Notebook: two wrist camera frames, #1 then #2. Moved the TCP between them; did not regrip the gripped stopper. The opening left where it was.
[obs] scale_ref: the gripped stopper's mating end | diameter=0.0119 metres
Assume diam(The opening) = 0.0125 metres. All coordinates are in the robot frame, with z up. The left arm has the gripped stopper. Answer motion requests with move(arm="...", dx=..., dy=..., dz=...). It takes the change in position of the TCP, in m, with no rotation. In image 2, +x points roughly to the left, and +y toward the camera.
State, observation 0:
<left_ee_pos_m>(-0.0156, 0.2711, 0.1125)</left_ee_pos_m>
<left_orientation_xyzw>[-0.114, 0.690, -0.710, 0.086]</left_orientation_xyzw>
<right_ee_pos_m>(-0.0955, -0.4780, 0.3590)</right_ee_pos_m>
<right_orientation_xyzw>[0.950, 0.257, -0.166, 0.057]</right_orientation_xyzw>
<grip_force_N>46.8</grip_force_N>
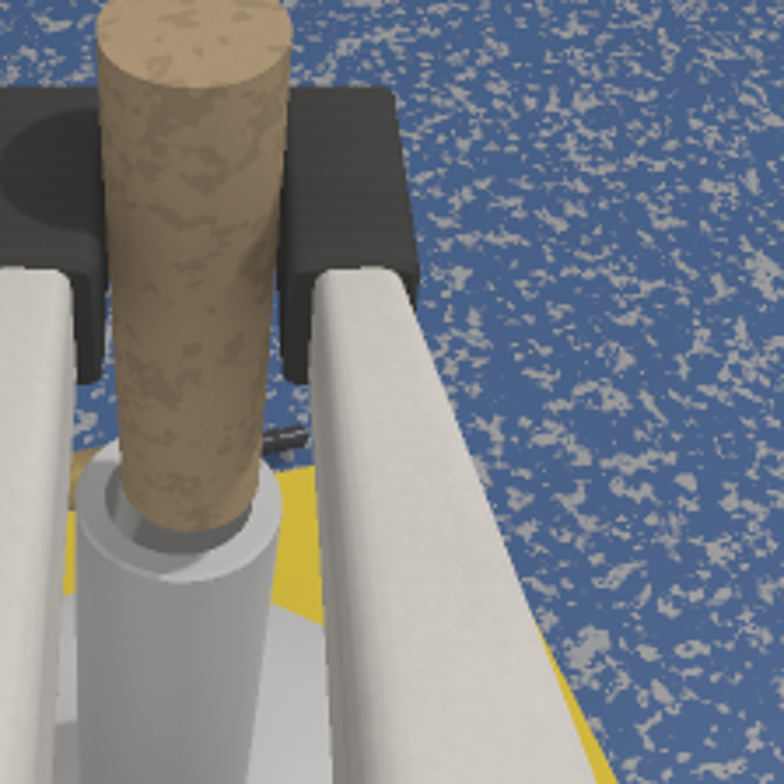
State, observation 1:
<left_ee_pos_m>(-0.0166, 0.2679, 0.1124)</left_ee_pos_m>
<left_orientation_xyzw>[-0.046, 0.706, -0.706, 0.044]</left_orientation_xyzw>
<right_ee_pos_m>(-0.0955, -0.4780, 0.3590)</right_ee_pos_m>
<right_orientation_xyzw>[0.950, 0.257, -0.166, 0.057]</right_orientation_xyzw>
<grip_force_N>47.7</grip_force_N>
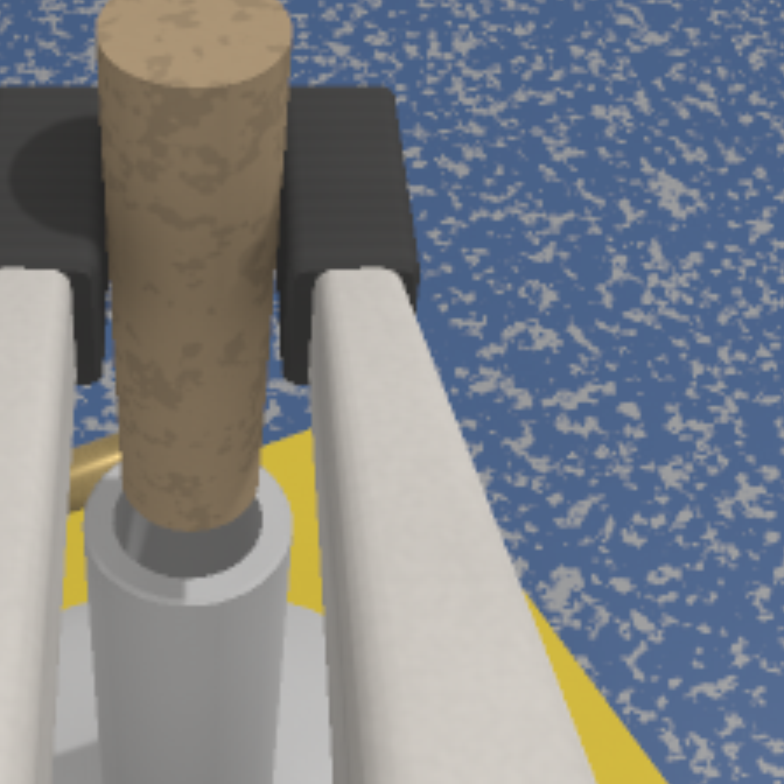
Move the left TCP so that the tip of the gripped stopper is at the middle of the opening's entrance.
move(arm="left", dx=0.0002, dy=0.0000, dz=-0.0055)
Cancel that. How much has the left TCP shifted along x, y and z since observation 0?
(-0.0010, -0.0032, -0.0001)
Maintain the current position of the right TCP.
move(arm="right", dx=0.0000, dy=0.0000, dz=0.0000)
